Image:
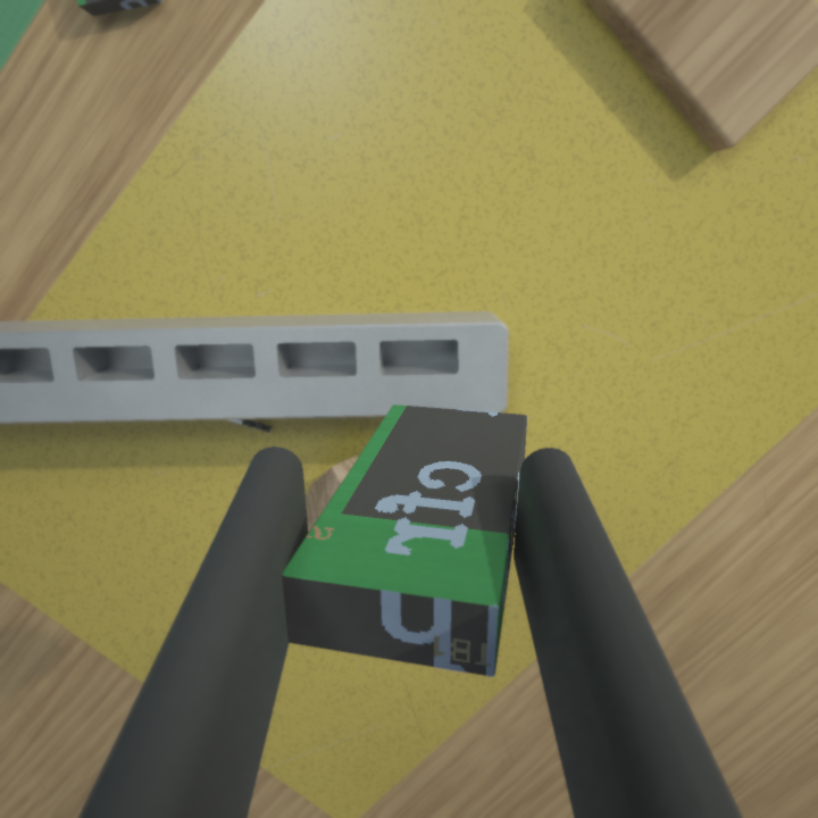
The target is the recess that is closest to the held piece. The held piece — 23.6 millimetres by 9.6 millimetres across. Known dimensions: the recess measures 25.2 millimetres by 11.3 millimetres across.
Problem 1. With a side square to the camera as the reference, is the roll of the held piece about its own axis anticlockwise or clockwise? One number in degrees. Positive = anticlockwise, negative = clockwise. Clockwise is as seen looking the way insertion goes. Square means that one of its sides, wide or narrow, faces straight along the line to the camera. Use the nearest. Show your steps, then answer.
Across its leading end, its midline runs from (392, 428) to (526, 440)
Square to the camera, that would run from (395, 410) to (521, 458)
So it's rolled about 18° anticlockwise
So: +18
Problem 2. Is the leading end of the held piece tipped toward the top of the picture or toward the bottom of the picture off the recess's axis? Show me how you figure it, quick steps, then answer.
Leading end at (457, 434)
30 mm back along its center line: (422, 529)
If it were straight, that would be at (474, 503)
The difference has a component of 29.5 px toward the bottom of the picture
At about 7.04 px/mm, that's 29.5 / 7.04 = 4.2 mm
Its back end leans asin(4.2 / 30) = 8° that way, so its leading end points toward the top of the picture
So: up
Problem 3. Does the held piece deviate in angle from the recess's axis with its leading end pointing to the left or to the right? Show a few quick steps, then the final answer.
Leading end at (457, 434)
30 mm back along its center line: (422, 529)
If it were straight, that would be at (474, 503)
The difference has a component of 51.1 px to the left
At about 7.65 px/mm, that's 51.1 / 7.65 = 6.7 mm
Its back end leans asin(6.7 / 30) = 13° that way, so its leading end points to the right
So: right
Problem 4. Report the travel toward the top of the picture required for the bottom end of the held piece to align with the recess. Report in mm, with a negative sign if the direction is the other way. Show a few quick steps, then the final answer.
Leading end at (457, 434), recess at (419, 357)
Gap along the axis ≈ 93.2 mm
Pushed straight in, it lands at (437, 347)
Its miss has a component of 10.5 px toward the top of the picture
Scale that way ≈ 3.1 px/mm
Offset = 10.5 / 3.1 = 3.4 mm
So: -3.4
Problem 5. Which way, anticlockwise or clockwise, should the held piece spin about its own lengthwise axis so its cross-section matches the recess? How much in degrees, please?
anticlockwise, 1 degree
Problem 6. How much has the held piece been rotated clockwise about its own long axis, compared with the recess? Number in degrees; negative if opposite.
+1
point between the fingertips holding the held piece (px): (411, 506)
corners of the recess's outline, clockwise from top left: (379, 340), (458, 339), (458, 374), (380, 375)
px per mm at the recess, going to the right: 3.1
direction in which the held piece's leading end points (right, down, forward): [0.23, -0.38, 0.89]
